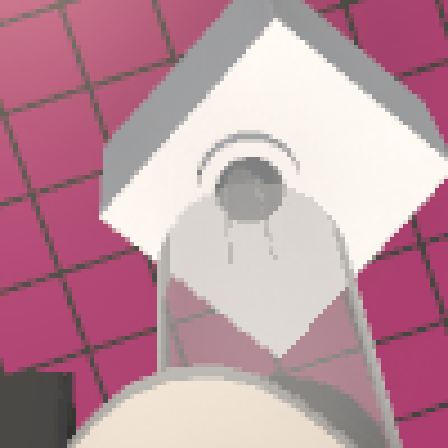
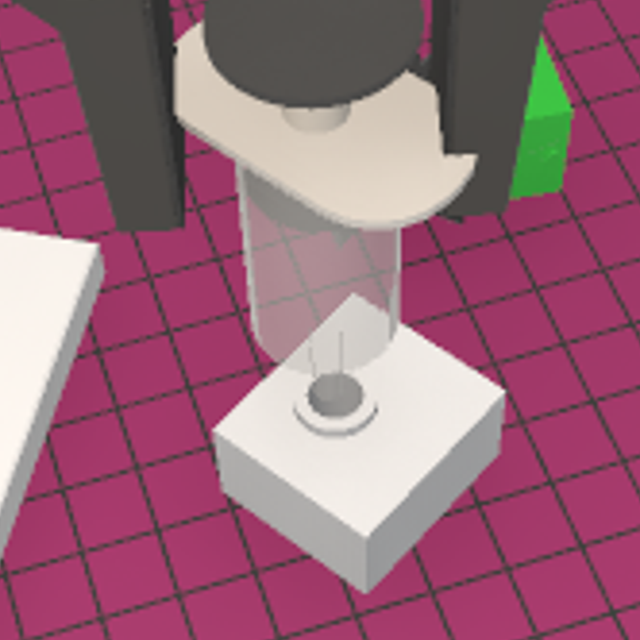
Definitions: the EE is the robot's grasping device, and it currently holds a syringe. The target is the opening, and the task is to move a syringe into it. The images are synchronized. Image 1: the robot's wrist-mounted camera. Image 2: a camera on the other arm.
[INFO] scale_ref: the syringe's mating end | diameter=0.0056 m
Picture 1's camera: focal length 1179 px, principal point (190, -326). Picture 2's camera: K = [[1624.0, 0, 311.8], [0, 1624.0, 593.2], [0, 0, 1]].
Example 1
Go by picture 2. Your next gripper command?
It's lined up and straight, so slide it straight in.
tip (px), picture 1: (241, 183)
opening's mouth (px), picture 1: (250, 189)
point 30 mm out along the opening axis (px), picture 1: (272, 338)
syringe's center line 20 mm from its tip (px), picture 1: (253, 275)
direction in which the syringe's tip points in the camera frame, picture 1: [-0.03, -0.11, 0.99]
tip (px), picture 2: (328, 390)
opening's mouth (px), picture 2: (335, 395)
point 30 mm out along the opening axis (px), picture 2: (331, 278)
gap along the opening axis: 0 mm
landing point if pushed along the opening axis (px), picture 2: (328, 390)
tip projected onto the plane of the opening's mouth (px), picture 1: (241, 183)
